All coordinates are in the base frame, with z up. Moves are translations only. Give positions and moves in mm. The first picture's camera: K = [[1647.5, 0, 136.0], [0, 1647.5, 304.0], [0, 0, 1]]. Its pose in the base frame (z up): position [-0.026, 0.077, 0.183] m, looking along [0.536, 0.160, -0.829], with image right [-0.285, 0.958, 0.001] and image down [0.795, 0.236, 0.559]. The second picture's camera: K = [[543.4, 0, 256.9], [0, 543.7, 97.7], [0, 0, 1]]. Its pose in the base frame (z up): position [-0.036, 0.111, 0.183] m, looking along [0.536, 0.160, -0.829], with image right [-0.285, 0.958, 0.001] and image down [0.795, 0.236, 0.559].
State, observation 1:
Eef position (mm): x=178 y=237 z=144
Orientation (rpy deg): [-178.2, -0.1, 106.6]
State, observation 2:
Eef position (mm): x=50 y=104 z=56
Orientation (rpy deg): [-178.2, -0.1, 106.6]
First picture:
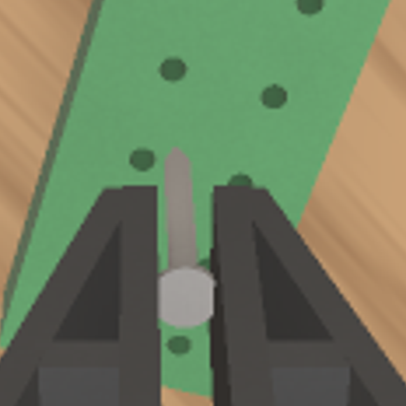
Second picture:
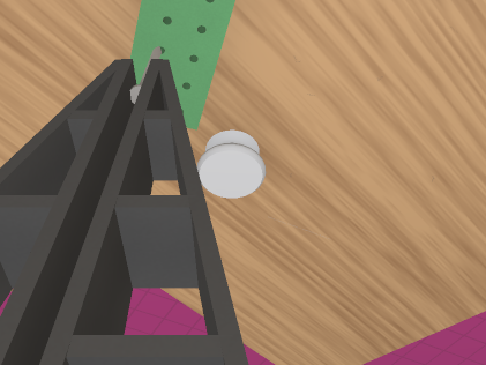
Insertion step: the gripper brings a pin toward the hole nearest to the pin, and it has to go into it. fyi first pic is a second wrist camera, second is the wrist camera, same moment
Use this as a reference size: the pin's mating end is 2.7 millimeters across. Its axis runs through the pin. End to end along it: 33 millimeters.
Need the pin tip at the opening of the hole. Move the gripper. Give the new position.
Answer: x=50 y=104 z=38
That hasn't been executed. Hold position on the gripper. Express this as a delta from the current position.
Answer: x=0 y=0 z=0
